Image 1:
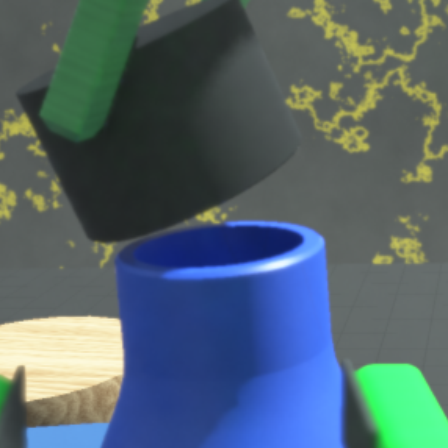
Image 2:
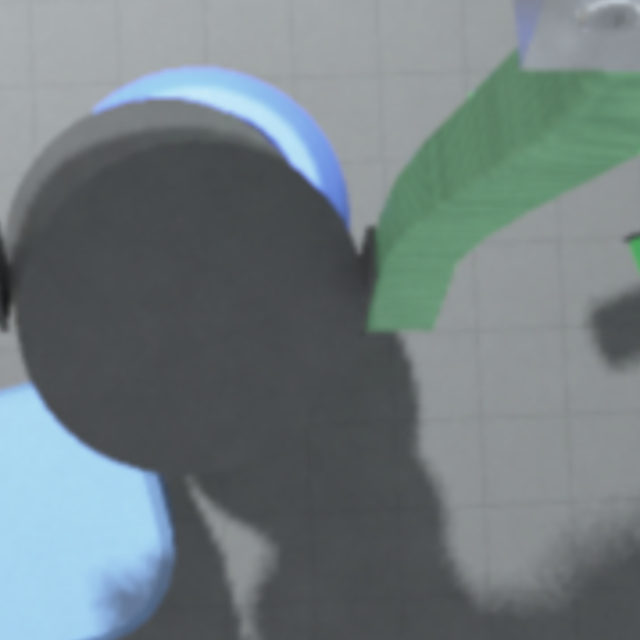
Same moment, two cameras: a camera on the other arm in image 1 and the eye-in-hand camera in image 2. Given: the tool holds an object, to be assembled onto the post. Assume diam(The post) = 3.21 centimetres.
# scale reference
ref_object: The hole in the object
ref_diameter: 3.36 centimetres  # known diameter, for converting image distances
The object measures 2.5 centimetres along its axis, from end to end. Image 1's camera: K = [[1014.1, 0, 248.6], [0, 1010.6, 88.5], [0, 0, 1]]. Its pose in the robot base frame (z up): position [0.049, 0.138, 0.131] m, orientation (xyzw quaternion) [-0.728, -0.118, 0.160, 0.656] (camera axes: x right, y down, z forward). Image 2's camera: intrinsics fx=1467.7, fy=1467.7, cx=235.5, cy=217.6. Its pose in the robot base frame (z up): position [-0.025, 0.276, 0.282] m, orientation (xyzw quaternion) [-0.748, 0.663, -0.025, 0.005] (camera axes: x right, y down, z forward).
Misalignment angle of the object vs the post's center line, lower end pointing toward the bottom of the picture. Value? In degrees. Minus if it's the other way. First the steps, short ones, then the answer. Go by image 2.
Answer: Lower end at (158,246)
20 mm back along its center line: (186,297)
If it were straight, that would be at (154,242)
The difference has a component of 54.9 px toward the bottom of the picture
At about 9.2 px/mm, that's 54.9 / 9.2 = 6.0 mm
Its top leans asin(6.0 / 20) = 17° that way, so its lower end points toward the top of the picture
So: -17

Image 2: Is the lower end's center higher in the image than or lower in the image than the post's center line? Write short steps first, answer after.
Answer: Lower end at (158,246), post at (200,209)
Gap along the axis ≈ 8.6 mm
Pushed straight on, it lands at (159,248)
Its miss has a component of 39.0 px toward the bottom of the picture
Scale that way ≈ 7.81 px/mm
Offset = 39.0 / 7.81 = 5.0 mm
So: Lower
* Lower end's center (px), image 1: (194,184)
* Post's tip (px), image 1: (219,244)
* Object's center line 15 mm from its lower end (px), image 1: (154,99)
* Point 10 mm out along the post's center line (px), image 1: (213,180)
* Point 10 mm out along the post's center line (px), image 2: (201,205)
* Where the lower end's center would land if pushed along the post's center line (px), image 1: (199,236)
